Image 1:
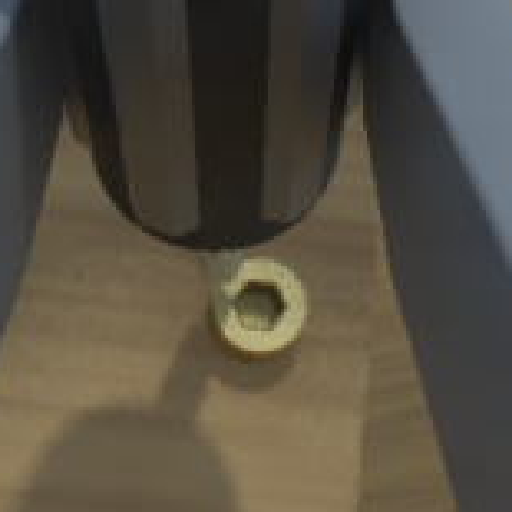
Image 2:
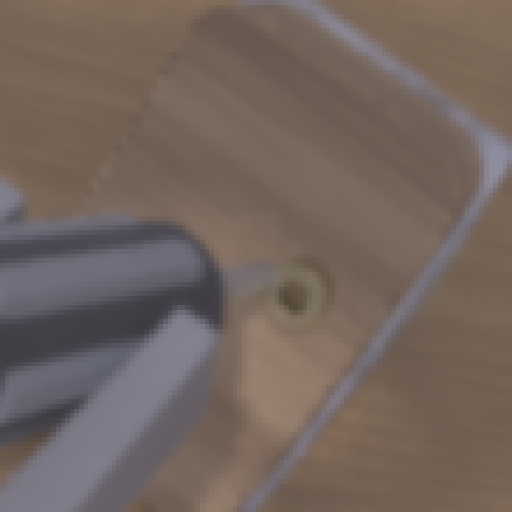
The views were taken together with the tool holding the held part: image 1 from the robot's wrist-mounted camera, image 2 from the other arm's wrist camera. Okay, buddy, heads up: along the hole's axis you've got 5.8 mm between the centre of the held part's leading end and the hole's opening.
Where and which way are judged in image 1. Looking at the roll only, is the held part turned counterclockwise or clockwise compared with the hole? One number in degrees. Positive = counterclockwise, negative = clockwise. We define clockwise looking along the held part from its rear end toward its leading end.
6

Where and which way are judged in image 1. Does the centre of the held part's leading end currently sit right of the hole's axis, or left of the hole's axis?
left

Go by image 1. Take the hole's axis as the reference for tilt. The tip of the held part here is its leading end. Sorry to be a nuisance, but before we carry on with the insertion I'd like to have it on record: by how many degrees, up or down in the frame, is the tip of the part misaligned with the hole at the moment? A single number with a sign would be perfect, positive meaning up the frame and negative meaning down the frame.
-4°

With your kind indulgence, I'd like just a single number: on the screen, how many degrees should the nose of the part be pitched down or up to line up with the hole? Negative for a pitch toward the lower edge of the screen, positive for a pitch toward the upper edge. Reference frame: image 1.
+4°

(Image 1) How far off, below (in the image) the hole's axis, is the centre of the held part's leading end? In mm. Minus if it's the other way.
-3.1

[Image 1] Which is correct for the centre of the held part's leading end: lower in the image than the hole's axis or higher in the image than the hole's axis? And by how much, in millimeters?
higher, 3.1 mm

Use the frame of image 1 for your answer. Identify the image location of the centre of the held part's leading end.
[219, 266]

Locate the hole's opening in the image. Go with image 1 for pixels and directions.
[259, 305]

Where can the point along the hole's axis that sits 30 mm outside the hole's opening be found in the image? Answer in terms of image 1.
[294, 247]

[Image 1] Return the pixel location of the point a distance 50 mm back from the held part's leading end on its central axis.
[214, 100]

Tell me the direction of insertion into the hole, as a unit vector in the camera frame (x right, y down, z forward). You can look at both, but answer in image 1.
[-0.10, 0.35, 0.93]

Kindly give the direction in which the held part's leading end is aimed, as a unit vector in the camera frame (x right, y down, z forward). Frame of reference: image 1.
[0.00, 0.42, 0.91]

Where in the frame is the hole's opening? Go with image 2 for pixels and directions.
[292, 298]

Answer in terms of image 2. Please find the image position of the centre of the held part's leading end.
[264, 274]

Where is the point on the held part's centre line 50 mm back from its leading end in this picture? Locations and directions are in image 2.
[127, 306]

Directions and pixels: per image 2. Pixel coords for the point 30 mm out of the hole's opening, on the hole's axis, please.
[231, 342]

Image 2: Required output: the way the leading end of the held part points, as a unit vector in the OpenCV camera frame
[0.56, 0.04, 0.82]

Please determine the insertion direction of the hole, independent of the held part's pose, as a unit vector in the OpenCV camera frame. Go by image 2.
[0.52, -0.08, 0.85]

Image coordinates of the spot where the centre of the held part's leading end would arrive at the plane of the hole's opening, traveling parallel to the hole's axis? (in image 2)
[275, 267]

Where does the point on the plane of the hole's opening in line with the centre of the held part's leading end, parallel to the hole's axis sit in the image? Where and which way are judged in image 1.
[215, 276]

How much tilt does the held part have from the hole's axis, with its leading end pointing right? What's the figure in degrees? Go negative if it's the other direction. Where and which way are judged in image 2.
3

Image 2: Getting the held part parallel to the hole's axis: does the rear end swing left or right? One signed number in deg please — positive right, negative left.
3

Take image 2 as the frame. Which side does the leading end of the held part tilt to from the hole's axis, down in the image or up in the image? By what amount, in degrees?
down, 6°

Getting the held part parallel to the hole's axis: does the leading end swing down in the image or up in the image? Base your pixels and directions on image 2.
up
